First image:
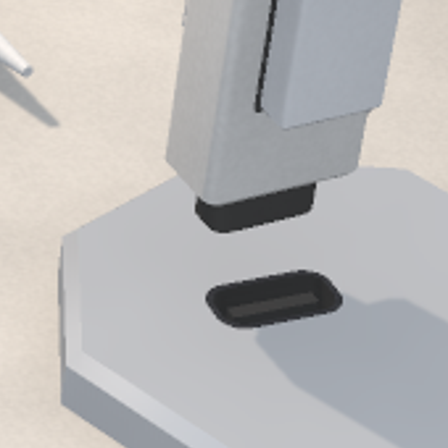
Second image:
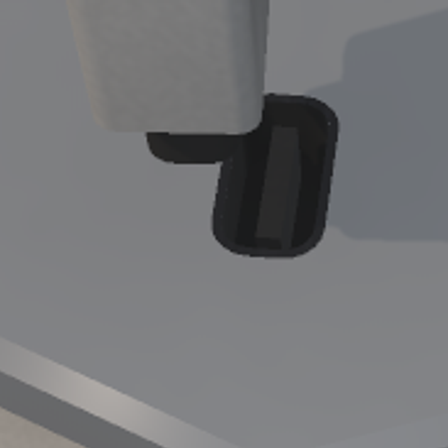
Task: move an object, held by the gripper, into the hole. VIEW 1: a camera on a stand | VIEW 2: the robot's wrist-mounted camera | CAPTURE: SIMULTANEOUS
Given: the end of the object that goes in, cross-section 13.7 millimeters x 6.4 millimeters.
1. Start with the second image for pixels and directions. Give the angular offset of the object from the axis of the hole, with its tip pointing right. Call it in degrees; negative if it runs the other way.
0
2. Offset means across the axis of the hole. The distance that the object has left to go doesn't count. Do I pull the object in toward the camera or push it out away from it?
Push it out away from the camera, 1 mm.
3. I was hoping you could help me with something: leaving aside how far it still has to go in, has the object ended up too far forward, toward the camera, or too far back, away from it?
forward
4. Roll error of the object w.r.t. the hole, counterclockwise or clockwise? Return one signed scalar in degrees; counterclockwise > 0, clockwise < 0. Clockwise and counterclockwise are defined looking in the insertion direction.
4
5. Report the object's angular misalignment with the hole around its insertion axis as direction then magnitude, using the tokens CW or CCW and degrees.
CCW 4
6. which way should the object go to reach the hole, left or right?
right
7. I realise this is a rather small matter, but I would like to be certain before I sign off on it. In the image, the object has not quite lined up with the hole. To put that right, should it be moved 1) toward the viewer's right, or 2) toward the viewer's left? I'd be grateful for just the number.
1
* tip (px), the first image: (253, 210)
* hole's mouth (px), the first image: (274, 299)
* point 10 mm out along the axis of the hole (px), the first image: (285, 230)
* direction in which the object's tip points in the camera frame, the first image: [-0.03, 0.76, 0.65]
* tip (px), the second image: (198, 90)
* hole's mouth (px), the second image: (276, 174)
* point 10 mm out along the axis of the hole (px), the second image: (266, 76)
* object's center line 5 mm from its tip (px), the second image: (190, 36)
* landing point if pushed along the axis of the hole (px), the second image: (213, 189)
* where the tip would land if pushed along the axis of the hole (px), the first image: (241, 279)
